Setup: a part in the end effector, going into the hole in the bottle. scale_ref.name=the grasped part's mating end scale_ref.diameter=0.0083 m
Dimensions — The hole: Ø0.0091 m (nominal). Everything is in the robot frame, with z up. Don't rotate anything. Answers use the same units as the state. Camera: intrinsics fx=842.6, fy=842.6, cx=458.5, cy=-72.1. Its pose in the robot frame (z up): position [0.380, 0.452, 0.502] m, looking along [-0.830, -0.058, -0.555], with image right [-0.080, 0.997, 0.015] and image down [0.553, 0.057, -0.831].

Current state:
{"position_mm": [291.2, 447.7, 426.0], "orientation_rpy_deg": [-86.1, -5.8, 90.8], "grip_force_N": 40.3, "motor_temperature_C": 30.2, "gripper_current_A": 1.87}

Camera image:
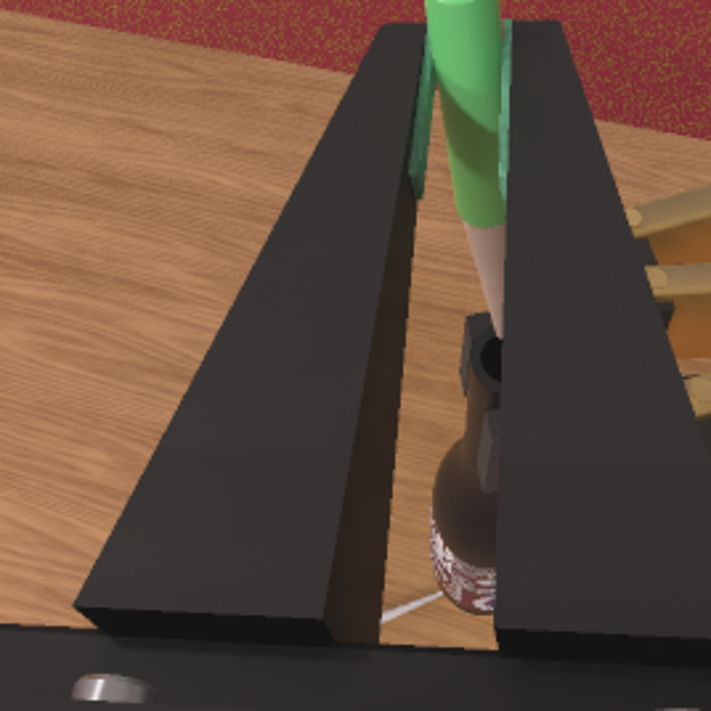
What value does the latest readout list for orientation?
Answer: [-86.1, -5.8, 90.8]

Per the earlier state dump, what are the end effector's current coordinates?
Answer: [291.2, 447.7, 426.0]
